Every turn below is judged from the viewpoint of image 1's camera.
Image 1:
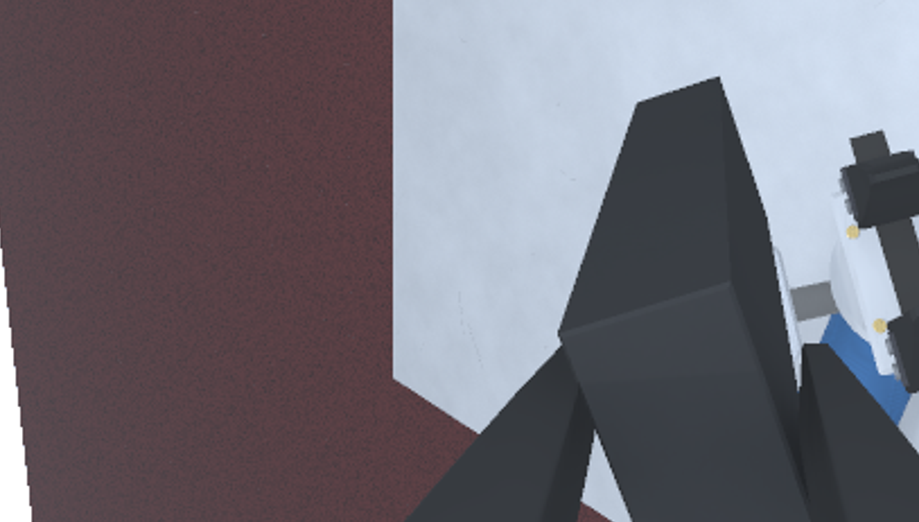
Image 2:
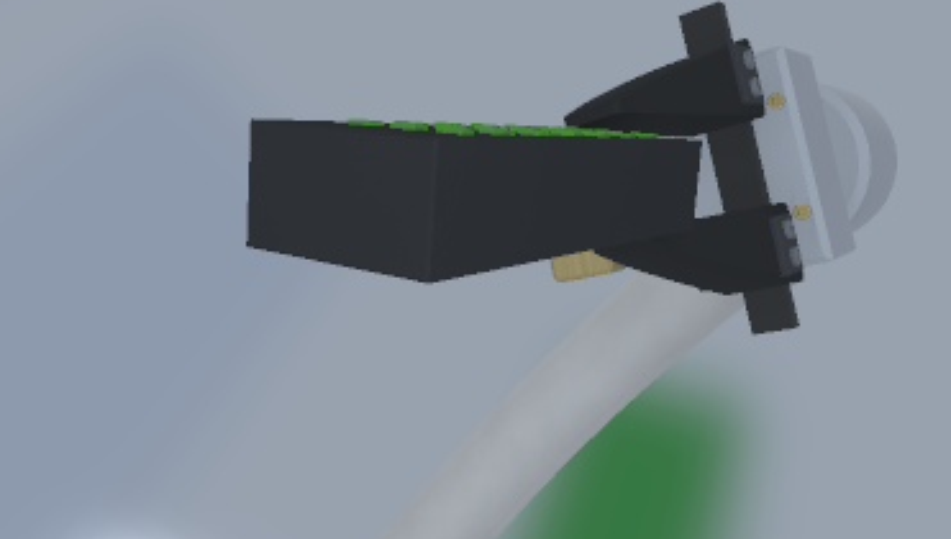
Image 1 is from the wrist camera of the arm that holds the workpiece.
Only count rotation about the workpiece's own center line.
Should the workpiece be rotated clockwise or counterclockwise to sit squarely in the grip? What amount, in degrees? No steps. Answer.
20 degrees clockwise
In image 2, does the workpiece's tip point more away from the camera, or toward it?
toward
